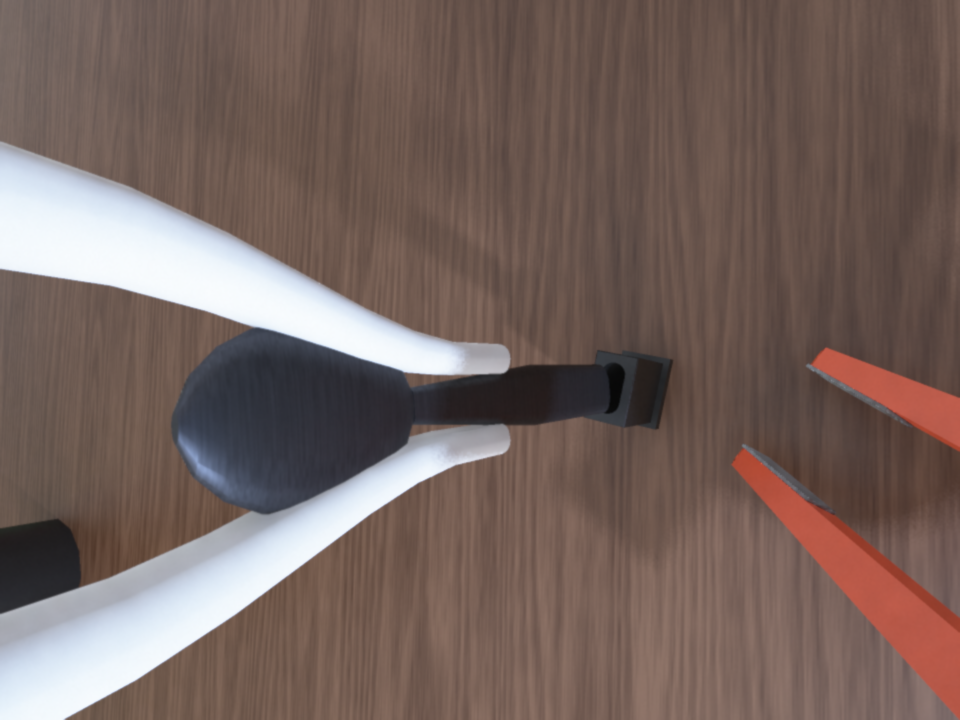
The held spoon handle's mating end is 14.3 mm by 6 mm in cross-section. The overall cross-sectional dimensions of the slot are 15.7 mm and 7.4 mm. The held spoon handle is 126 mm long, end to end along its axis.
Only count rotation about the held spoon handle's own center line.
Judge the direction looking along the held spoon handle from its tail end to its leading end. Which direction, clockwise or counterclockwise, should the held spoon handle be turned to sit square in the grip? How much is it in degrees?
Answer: 5° clockwise
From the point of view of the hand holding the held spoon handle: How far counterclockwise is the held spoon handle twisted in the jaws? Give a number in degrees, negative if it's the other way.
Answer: 5
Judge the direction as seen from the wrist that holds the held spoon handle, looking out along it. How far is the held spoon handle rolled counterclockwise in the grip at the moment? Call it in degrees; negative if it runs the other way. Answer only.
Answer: 5
